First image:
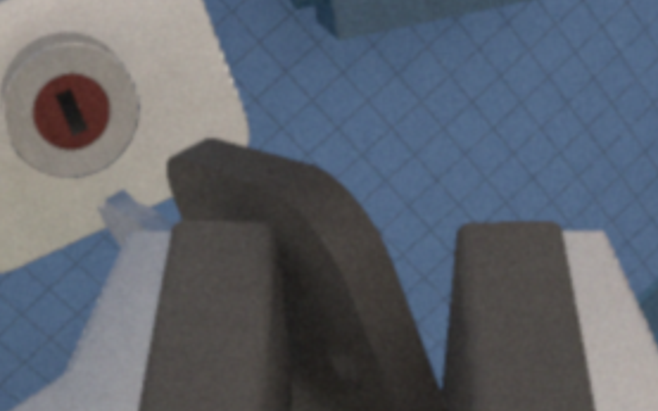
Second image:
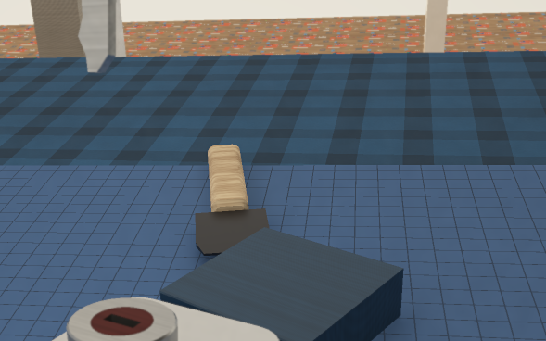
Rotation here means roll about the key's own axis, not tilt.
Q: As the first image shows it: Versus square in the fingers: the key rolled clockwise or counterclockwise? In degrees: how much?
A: counterclockwise, 22.5°
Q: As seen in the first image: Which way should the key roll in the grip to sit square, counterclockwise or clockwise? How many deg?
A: clockwise, 22.5°
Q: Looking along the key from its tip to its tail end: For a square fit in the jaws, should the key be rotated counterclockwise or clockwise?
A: counterclockwise
